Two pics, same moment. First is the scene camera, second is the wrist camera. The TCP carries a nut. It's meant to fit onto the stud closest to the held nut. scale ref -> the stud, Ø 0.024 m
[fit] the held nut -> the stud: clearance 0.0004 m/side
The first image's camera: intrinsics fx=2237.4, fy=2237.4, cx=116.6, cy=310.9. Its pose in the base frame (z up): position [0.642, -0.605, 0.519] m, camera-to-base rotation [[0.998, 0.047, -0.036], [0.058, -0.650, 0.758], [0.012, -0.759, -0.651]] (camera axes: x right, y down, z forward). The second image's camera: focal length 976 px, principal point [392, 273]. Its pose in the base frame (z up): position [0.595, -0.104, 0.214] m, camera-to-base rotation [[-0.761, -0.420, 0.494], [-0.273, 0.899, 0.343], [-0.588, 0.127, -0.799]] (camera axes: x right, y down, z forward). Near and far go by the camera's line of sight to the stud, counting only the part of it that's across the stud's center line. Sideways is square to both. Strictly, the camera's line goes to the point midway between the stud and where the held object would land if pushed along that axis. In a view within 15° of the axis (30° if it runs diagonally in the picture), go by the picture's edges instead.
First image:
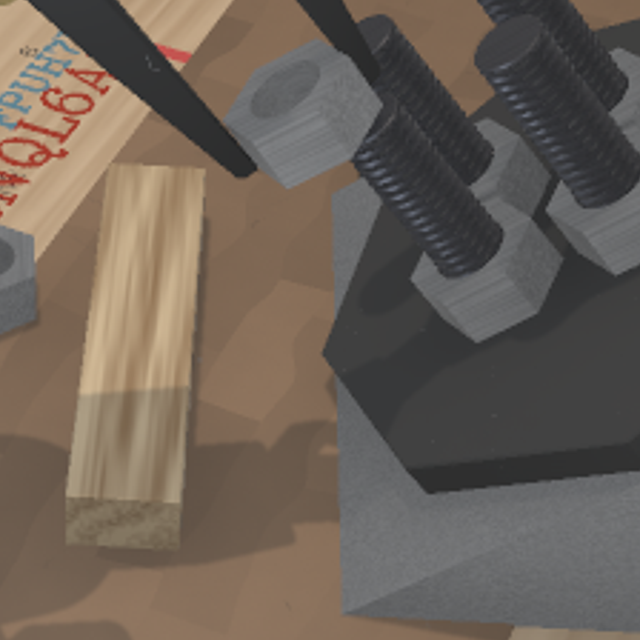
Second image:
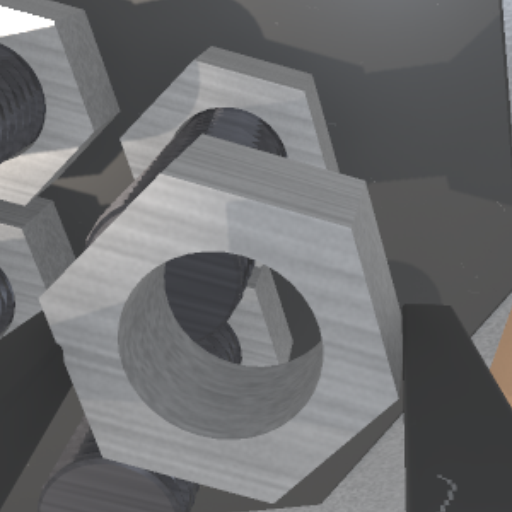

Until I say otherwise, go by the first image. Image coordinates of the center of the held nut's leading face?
[319, 137]

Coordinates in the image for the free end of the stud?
[364, 119]

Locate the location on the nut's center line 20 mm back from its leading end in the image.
[285, 90]

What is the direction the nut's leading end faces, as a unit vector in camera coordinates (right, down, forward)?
[0.56, 0.66, 0.51]

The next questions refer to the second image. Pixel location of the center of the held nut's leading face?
[252, 286]

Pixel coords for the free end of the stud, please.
[160, 277]

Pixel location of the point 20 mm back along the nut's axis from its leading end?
[220, 347]

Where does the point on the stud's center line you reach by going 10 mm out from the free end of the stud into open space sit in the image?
[144, 304]

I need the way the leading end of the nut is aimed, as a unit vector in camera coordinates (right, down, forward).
[0.05, -0.35, 0.93]

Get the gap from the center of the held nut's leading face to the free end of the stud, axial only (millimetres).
4.8 mm

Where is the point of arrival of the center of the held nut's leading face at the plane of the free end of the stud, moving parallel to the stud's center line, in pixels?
[256, 274]

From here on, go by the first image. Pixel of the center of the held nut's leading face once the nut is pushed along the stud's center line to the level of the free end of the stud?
[328, 147]

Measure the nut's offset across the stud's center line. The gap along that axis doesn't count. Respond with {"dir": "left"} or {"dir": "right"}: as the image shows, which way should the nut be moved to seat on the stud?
{"dir": "right"}

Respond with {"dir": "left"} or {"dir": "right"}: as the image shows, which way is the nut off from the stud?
{"dir": "left"}

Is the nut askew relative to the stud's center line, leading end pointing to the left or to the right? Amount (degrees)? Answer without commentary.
left, 3°

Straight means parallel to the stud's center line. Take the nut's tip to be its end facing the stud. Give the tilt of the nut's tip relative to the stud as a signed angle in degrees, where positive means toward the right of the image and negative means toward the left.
-3°

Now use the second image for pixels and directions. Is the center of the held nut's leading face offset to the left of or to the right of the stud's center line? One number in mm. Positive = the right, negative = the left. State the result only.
+12.0

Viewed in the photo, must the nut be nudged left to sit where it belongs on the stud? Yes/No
Yes
